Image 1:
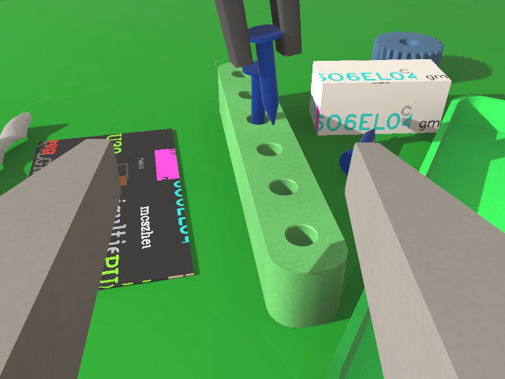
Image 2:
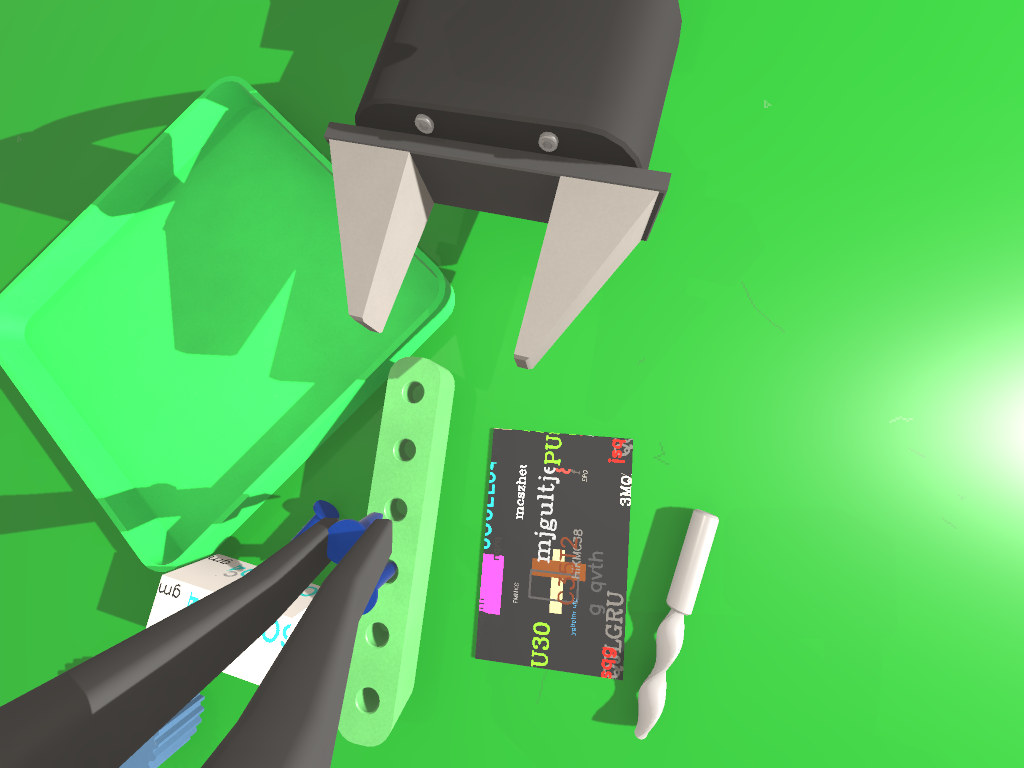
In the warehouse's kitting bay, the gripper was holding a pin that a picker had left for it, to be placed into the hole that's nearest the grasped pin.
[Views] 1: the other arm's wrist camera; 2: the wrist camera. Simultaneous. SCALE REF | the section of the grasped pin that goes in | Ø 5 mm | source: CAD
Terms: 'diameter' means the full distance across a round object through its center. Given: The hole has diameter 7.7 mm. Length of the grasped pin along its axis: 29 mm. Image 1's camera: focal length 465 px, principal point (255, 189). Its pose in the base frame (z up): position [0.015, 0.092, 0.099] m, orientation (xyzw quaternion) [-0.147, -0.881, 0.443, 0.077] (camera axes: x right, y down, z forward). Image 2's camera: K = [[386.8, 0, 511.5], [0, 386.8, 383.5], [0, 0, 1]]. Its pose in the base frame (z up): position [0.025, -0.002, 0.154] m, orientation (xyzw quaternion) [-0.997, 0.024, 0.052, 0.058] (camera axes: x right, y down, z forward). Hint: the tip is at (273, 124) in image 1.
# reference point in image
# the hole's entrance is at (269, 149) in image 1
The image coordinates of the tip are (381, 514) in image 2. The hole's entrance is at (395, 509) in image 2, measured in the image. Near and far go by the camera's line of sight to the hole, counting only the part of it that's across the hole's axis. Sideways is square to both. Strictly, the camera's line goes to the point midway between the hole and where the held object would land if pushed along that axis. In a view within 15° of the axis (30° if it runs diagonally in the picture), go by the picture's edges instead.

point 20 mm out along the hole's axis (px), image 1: (271, 91)
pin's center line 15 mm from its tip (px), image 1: (268, 79)
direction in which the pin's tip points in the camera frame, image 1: [0.12, 0.79, 0.61]
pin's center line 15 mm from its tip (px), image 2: (365, 527)
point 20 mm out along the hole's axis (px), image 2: (368, 523)
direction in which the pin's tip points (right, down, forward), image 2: [-0.02, 0.10, 1.00]
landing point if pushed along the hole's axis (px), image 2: (393, 508)
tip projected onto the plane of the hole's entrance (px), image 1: (272, 149)
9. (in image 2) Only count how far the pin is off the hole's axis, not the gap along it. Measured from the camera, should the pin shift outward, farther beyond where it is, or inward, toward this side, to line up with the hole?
Inward
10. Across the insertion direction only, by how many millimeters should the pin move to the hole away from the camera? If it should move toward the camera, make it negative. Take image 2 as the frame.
-0.7 mm
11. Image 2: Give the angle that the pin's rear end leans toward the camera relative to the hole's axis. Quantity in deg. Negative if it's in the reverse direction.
6
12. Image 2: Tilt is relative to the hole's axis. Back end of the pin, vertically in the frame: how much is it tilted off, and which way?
4°, down
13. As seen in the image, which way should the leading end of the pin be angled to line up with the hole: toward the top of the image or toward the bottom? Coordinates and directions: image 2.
bottom
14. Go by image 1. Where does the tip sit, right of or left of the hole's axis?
right
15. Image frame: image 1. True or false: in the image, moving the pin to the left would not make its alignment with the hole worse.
True
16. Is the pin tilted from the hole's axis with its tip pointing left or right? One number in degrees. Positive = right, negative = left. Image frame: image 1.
7
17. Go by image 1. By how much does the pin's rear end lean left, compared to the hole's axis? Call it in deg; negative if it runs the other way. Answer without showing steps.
7
